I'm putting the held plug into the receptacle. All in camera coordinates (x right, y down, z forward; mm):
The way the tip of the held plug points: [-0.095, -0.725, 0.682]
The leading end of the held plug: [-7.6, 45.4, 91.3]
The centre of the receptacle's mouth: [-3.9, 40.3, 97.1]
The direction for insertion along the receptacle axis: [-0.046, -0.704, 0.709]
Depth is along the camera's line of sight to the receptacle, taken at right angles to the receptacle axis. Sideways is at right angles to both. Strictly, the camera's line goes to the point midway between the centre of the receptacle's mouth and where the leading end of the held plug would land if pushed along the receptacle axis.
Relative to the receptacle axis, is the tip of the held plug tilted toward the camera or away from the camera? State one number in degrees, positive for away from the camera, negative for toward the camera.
-1.8
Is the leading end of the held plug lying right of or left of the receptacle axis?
left
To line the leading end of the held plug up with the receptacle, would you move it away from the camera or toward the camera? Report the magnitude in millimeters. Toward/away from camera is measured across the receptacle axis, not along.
0 mm
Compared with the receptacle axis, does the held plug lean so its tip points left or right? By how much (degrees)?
2.9° left
